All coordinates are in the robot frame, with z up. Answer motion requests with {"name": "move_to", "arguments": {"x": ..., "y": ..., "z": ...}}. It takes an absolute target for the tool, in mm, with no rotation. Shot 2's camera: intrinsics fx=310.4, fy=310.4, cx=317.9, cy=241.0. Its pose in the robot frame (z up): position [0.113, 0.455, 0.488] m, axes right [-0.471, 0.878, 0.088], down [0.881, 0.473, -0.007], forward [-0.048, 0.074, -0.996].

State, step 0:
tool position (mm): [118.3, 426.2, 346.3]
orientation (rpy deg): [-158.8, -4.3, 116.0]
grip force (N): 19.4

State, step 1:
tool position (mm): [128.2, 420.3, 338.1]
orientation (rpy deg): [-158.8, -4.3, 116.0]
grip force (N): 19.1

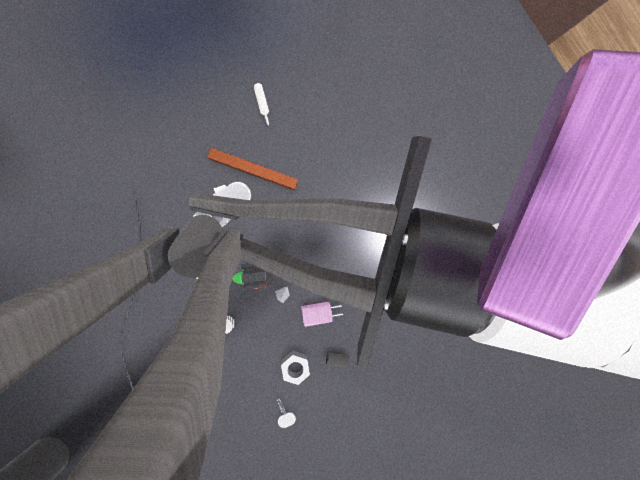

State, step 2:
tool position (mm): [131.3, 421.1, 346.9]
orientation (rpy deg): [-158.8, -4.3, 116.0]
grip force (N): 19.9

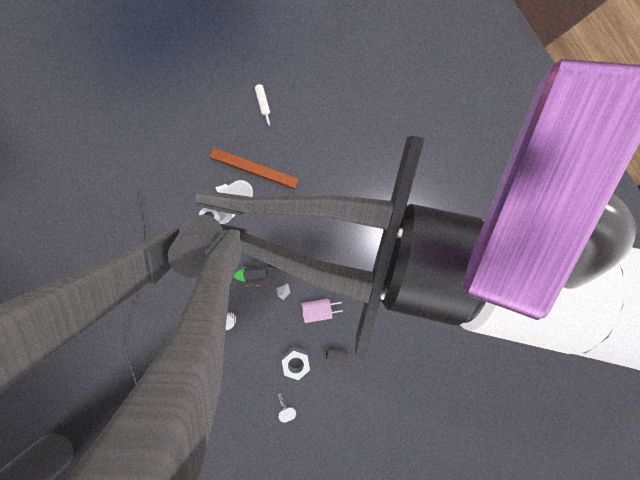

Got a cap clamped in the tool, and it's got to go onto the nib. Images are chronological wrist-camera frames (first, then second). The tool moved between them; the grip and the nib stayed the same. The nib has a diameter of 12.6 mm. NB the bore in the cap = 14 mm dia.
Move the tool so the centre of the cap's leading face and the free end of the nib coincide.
{"name": "move_to", "arguments": {"x": 128.6, "y": 413.3, "z": 329.5}}

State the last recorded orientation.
[-158.8, -4.3, 116.0]

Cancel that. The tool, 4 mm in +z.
{"name": "move_to", "arguments": {"x": 131.3, "y": 421.1, "z": 350.9}}
